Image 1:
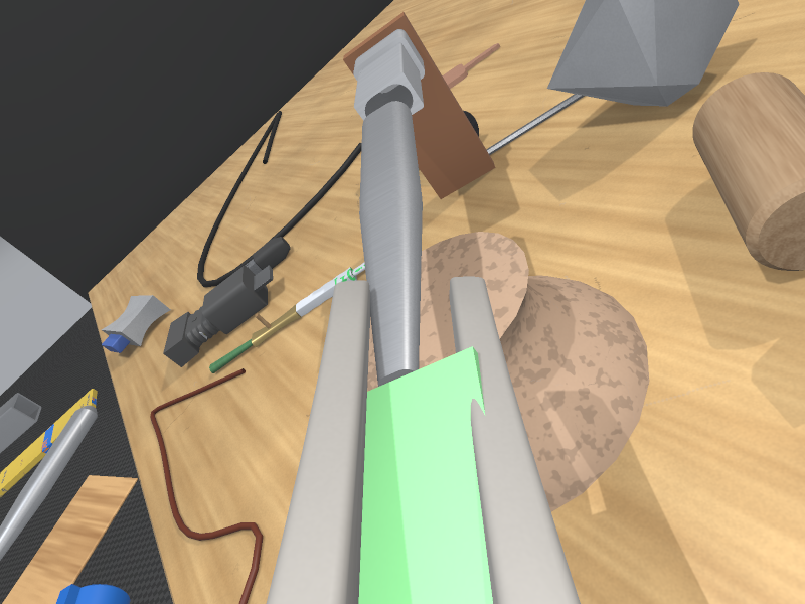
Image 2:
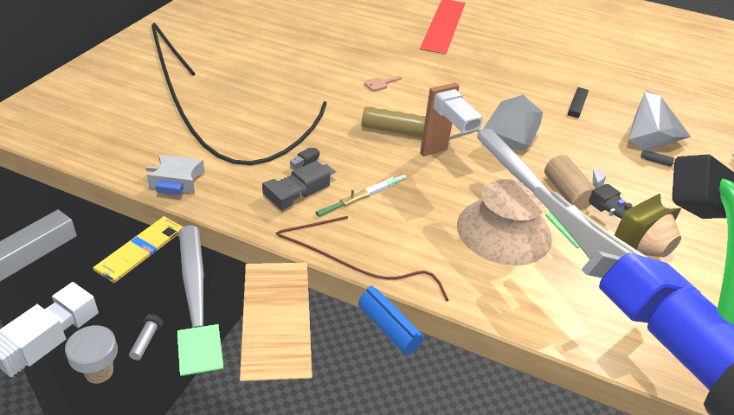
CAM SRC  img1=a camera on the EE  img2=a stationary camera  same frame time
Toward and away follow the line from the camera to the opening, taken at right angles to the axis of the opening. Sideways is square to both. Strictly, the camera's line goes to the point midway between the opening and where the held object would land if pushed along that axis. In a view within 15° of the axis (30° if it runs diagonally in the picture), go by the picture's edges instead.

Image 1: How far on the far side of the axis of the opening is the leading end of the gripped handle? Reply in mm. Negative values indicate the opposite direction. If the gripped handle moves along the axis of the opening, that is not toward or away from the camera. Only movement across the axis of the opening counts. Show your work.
Image 1: leading end at [386, 116], opening at [388, 105]
Image 2: leading end at [482, 131], opening at [472, 125]
Let g be the gap along the axis, d the offset away from image 1's camera, and s the offset to the right in image 1
s ≈ -0.6 mm
In image 1 it looks 3.4 mm out along the axis: 0.34 g + 0.94 d = 3.4
In image 2 it looks 10.4 mm out along the axis: 0.77 g + 0.1 d + 0.62 s = 10.4
Solving: g = 14.2 mm, d = -1.5 mm
Answer: -1.5
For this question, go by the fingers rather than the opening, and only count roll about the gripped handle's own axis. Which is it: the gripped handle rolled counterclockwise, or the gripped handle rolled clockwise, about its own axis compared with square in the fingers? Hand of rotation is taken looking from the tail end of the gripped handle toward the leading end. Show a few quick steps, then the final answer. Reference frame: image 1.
Across its leading end, its midline runs from [373, 124] to [399, 108]
Square in the fingers, that would run from [371, 117] to [402, 116]
So it's rolled about 29° counterclockwise
Answer: Counterclockwise
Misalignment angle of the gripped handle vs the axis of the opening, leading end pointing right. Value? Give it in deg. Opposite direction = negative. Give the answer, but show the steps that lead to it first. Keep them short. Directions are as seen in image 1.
Leading end at [386, 116]
50 mm back along its center line: [390, 197]
If it were straight, that would be at [385, 190]
The difference has a component of 4.9 px right
At about 3.92 px/mm, that's 4.9 / 3.92 = 1.3 mm
Its tail end leans asin(1.3 / 50) = 1° that way, so its leading end points left
Answer: -1
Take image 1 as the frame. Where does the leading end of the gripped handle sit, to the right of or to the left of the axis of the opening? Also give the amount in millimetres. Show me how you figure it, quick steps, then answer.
Leading end at [386, 116], opening at [388, 105]
Gap along the axis ≈ 14.2 mm
Pushed straight in, it lands at [387, 101]
Its miss has a component of 1.8 px left
Scale that way ≈ 2.9 px/mm
Offset = 1.8 / 2.9 = 0.6 mm
Answer: Left, 0.6 mm
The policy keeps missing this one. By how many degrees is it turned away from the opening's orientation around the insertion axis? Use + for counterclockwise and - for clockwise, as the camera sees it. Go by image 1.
-2°
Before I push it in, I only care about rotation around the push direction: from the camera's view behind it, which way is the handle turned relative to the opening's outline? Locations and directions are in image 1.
Clockwise
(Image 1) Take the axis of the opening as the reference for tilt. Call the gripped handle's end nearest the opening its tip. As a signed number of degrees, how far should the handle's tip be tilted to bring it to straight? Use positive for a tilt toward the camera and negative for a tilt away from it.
-2°
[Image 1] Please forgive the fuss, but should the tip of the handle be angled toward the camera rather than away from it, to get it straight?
No
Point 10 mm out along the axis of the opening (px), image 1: [388, 116]
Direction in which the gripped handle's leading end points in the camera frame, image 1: [-0.04, -0.66, 0.75]
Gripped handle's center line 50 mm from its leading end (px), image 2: [514, 164]
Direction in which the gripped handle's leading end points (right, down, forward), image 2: [-0.46, -0.64, 0.61]
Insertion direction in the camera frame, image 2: [-0.46, -0.61, 0.64]
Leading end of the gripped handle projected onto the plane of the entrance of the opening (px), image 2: [473, 123]
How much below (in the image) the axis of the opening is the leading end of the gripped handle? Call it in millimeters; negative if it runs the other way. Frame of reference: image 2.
-1.4
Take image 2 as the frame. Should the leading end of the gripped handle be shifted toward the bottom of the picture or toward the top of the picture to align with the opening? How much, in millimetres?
Down, 1.4 mm
